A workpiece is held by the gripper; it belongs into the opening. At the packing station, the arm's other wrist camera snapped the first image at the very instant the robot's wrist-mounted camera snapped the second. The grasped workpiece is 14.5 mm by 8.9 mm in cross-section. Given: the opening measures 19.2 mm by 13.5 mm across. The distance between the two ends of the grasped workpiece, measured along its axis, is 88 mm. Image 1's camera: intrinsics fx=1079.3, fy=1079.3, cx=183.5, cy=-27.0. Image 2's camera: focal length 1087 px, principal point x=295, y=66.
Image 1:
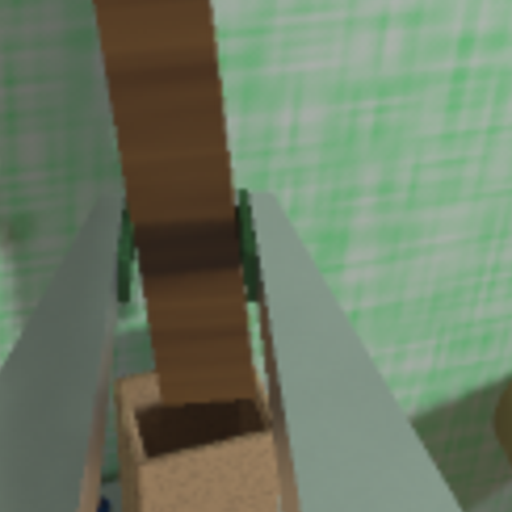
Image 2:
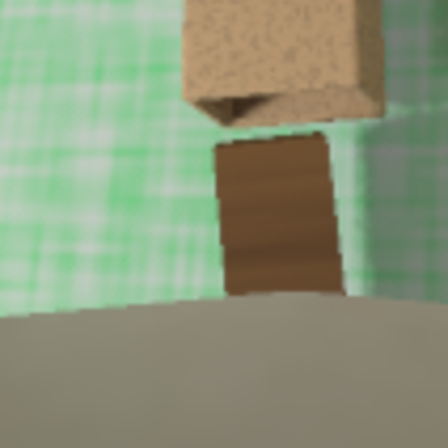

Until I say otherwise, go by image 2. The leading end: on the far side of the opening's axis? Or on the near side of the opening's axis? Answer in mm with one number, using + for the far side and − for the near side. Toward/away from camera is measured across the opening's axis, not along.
1
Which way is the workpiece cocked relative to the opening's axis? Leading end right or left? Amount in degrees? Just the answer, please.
Left, 5°
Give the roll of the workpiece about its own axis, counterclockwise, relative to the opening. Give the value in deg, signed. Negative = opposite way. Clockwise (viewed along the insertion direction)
-15
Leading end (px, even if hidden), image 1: x=209, y=383
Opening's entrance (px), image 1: x=195, y=405
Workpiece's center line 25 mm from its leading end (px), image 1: x=191, y=258
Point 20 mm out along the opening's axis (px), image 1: x=192, y=313
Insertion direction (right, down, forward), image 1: [0.02, 0.88, 0.48]
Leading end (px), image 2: x=270, y=141
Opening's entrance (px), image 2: x=287, y=108
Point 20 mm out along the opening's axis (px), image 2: x=289, y=264
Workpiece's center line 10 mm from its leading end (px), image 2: x=277, y=218
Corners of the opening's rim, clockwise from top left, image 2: x=200, y=101, x=348, y=89, x=369, y=115, x=232, y=126
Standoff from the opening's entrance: 4 mm
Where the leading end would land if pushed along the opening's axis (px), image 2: x=269, y=110
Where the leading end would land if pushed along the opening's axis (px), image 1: x=209, y=401
